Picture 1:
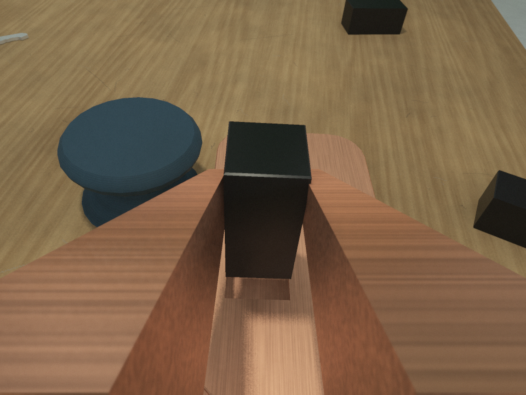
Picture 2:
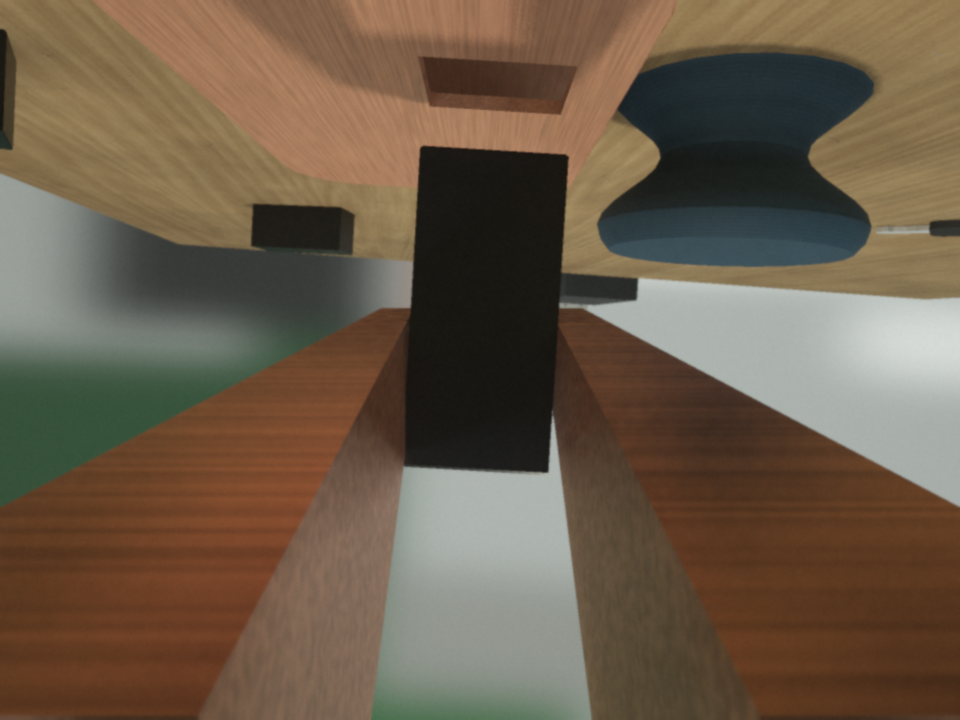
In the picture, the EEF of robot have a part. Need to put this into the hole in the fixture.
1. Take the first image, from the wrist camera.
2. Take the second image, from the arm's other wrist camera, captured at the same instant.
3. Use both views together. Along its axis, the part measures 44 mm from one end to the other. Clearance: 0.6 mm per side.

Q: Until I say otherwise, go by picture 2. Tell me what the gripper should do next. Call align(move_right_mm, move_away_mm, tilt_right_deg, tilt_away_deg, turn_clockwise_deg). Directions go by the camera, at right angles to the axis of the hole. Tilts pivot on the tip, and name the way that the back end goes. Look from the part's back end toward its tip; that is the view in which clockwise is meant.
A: align(-0.3, 0.0, 0, 0, 0)
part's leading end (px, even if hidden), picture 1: x=258, y=251
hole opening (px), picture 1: x=257, y=271
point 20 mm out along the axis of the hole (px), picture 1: x=261, y=235
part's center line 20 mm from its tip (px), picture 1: x=262, y=211
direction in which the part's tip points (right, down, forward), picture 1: [-0.06, 0.68, 0.73]
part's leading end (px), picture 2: x=493, y=166
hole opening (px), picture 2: x=496, y=88
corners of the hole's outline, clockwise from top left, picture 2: x=417, y=56, x=578, y=66, x=560, y=114, x=429, y=106
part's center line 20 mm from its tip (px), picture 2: x=485, y=300
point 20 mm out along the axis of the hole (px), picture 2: x=487, y=223
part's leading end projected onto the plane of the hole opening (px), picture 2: x=498, y=88
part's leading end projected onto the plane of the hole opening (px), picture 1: x=256, y=271
